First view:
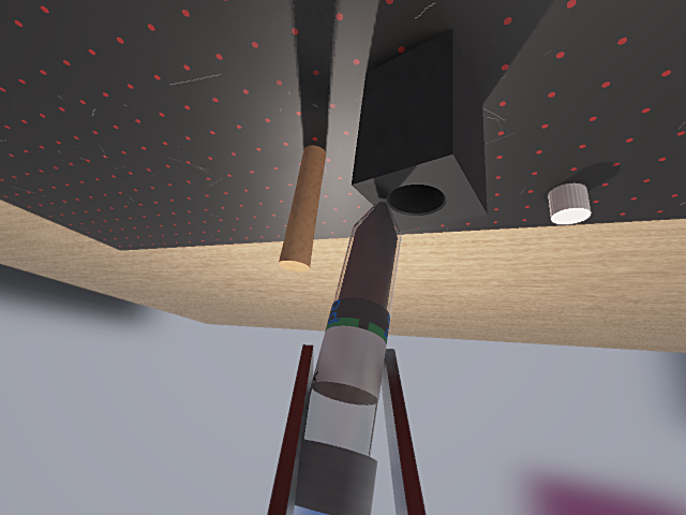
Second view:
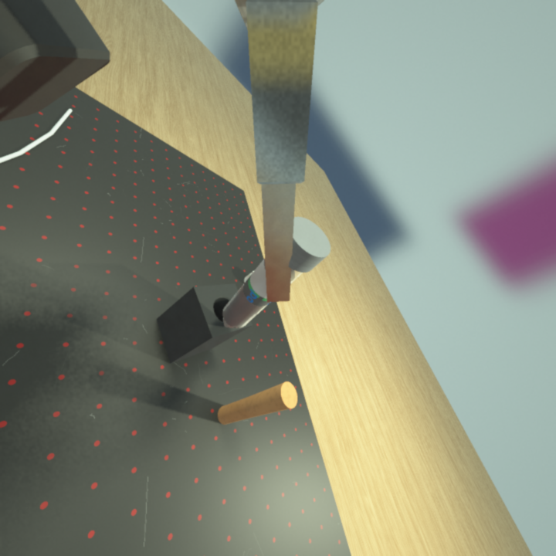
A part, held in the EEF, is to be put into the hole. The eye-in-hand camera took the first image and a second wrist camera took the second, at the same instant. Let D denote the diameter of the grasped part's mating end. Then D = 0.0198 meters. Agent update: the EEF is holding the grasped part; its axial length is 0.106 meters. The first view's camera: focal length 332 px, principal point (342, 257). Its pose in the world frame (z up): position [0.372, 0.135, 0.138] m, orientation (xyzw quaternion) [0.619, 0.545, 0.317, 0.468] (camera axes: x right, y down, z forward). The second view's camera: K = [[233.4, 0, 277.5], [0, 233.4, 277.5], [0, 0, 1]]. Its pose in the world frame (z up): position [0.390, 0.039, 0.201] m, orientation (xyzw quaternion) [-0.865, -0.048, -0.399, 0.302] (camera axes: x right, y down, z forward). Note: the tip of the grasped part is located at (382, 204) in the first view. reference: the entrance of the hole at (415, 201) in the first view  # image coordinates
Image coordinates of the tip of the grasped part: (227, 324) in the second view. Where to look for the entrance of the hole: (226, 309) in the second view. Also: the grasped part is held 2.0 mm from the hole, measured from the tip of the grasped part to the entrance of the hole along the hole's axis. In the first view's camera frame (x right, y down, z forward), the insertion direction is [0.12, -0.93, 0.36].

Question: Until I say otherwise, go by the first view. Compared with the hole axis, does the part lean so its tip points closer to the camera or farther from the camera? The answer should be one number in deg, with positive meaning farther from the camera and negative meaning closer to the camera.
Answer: 15.6
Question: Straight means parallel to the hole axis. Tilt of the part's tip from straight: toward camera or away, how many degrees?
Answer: Away, 15.6°
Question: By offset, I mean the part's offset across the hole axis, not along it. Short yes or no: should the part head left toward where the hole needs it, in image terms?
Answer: No
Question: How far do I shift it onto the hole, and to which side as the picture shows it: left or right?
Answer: 13.9 mm to the right
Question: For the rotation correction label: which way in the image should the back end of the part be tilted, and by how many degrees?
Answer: Right, 3.7°
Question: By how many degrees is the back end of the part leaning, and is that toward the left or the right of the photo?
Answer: 3.7°, toward the left.
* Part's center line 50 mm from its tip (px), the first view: (362, 306)
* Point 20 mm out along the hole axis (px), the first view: (414, 244)
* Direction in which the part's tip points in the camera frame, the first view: [0.21, -0.79, 0.58]
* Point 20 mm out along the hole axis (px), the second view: (241, 299)
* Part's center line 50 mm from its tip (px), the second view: (255, 293)
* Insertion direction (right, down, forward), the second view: [-0.72, 0.48, 0.50]
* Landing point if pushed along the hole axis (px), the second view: (225, 325)
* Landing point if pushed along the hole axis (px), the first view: (383, 200)
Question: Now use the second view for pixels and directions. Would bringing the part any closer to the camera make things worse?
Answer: Yes
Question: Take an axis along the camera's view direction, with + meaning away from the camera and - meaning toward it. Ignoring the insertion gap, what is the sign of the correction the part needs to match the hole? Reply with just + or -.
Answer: +
